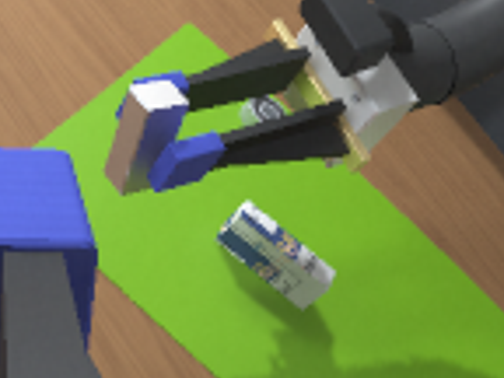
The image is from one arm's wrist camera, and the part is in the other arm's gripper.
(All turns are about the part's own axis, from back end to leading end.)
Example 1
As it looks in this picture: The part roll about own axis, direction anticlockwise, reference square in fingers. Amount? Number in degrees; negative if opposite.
16

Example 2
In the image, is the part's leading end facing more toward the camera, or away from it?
toward

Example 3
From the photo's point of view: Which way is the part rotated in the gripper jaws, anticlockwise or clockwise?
anticlockwise

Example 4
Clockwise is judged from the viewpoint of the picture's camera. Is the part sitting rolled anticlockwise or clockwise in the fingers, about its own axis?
anticlockwise
